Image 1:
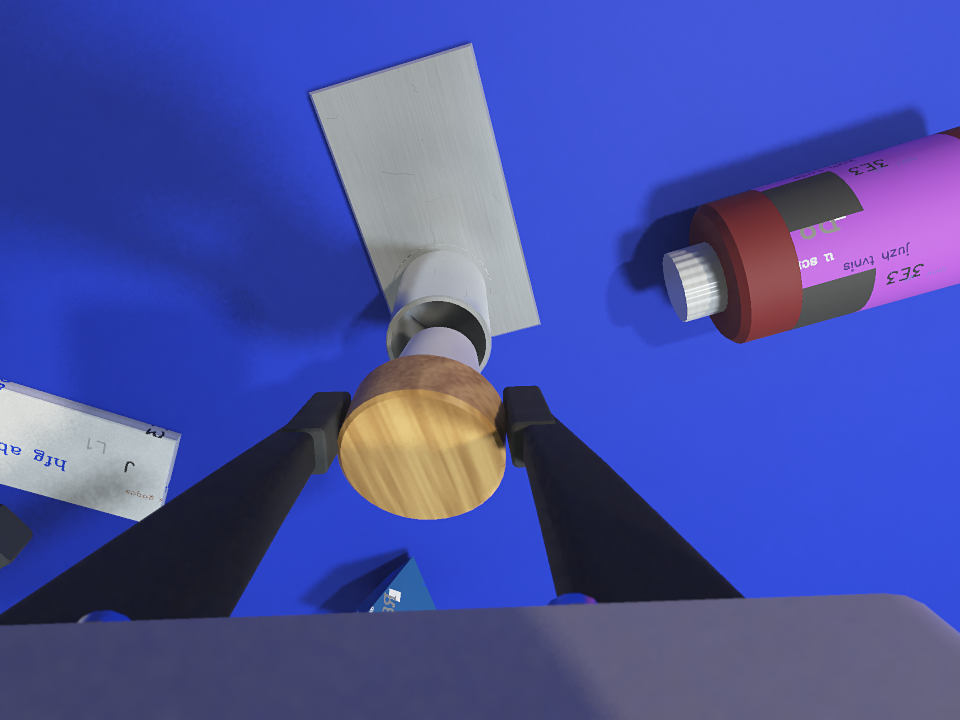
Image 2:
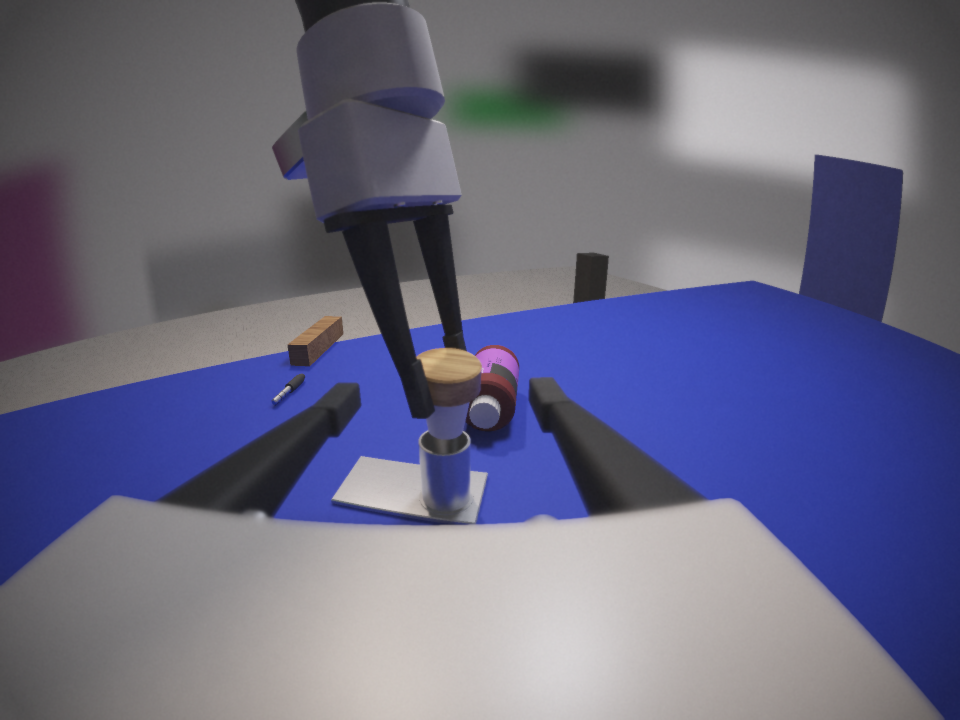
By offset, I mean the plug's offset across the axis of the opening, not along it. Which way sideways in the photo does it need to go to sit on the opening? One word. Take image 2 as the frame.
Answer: left

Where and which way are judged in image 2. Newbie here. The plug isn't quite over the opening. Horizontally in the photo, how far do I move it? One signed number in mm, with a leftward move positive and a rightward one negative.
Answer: +1 mm

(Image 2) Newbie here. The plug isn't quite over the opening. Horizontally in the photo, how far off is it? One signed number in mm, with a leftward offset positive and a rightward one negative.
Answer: -1 mm

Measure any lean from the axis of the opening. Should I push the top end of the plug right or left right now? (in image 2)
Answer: Left

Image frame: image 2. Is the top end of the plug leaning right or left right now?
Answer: Right

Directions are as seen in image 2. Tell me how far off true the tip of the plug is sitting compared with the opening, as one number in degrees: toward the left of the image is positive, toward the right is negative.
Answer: 1.8°

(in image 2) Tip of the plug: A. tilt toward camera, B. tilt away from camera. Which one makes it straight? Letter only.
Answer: A

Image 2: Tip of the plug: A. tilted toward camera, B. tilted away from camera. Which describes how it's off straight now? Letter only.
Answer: B

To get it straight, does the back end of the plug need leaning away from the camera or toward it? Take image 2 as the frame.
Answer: Away from the camera
